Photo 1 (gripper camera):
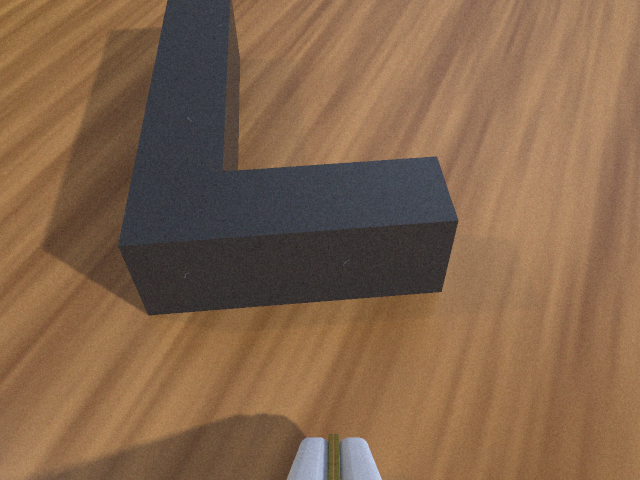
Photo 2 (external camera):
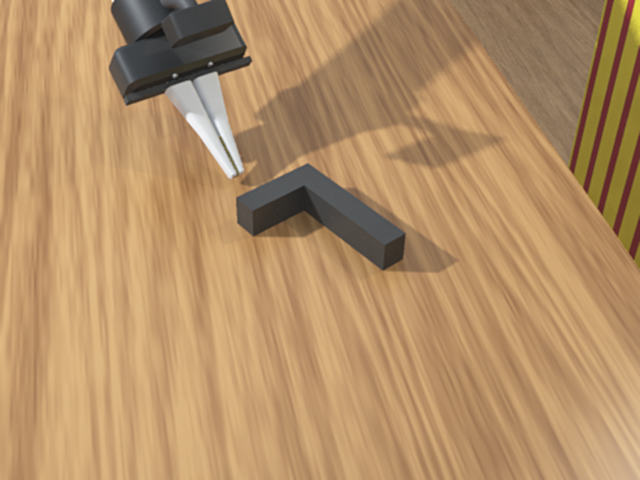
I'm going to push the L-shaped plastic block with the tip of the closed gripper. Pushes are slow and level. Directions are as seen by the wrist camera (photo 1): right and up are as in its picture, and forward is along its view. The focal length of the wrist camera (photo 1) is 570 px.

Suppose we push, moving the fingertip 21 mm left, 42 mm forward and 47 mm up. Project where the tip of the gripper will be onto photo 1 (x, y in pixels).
[253, 222]

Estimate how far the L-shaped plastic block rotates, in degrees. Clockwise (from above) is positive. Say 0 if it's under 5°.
0

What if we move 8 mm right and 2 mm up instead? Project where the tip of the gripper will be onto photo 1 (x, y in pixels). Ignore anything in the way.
[372, 444]
